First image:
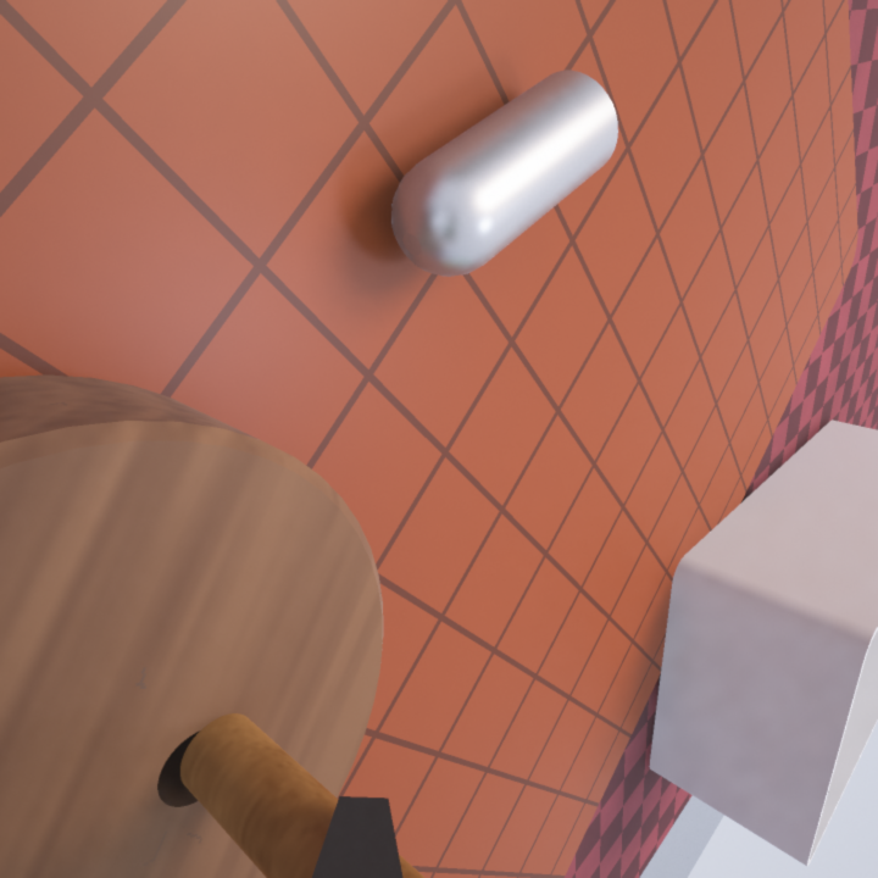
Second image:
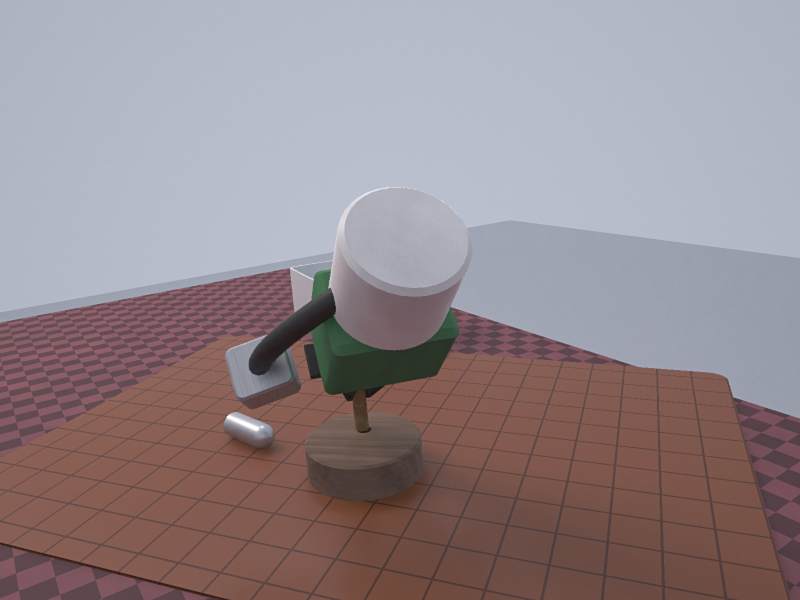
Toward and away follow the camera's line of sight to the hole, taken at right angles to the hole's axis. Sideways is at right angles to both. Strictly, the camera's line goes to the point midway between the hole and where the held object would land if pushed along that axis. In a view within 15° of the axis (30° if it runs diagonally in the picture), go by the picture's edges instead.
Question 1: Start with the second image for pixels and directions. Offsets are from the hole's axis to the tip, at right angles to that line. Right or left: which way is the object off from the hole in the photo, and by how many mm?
Left, 2 mm

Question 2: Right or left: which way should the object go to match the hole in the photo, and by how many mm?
Right, 2 mm

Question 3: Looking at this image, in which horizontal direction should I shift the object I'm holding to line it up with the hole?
To the right.

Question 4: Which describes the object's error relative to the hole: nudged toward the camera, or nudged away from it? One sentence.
It's nudged away from the camera.

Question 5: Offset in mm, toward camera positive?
-2 mm

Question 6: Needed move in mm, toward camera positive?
2 mm
